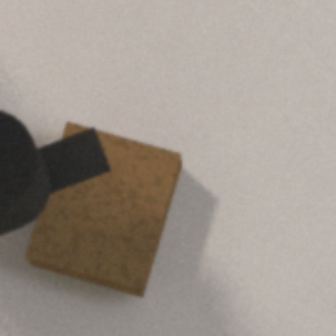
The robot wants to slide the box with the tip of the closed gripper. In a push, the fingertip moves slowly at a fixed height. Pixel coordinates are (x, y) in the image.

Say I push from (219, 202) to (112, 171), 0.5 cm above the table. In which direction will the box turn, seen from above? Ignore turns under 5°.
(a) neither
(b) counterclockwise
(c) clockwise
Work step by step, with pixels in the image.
In the image, it goes mostly left.
The center of mass is at (105, 210). Projected to the push's height, it's at (106, 214).
The push's line passes above the center of mass.
Pushing left, above the center of mass, turns it counterclockwise.
Answer: b
